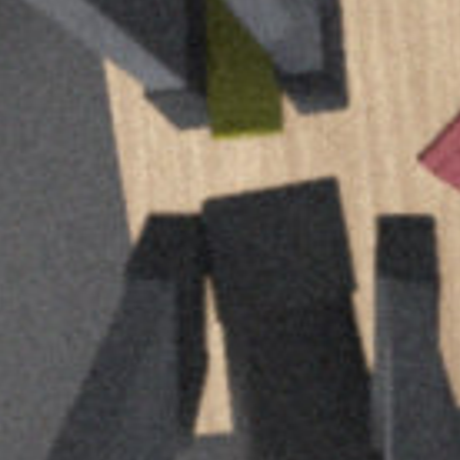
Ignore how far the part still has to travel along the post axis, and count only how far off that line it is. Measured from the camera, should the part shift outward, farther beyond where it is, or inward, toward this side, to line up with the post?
Outward
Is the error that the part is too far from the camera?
No
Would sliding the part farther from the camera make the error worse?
No
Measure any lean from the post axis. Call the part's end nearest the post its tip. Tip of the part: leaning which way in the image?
Left
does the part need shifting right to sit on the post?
no
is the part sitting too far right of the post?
yes
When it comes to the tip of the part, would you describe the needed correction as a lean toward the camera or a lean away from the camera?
Away
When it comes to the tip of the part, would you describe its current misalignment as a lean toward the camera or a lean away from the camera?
Toward
